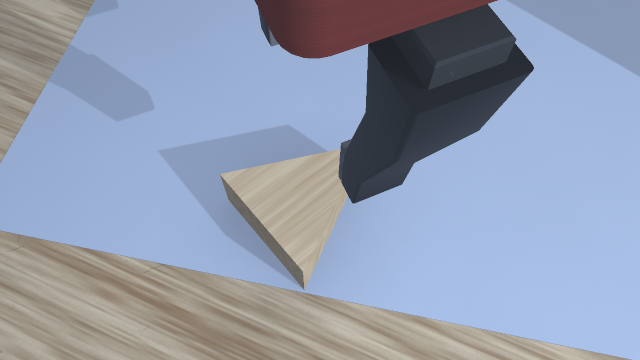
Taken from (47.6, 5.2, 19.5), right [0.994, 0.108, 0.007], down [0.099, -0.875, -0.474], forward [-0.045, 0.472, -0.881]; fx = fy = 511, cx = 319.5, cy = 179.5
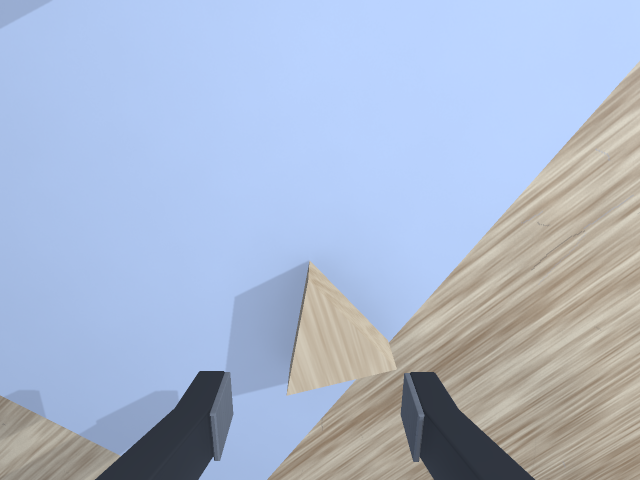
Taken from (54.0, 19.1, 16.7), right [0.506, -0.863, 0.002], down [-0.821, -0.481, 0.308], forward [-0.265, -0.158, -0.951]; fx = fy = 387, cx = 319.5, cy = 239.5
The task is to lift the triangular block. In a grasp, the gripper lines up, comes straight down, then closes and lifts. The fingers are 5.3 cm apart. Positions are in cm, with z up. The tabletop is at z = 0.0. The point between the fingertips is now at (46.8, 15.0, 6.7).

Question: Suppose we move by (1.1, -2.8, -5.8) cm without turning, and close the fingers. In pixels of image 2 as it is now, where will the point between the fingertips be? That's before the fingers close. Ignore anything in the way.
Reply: (381, 314)

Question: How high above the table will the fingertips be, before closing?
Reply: 0.8 cm

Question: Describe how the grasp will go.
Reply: A finger hits the triangular block on the way in.

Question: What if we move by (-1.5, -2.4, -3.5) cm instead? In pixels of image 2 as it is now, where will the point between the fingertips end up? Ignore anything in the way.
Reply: (347, 386)

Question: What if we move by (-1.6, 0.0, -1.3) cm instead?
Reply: (294, 400)
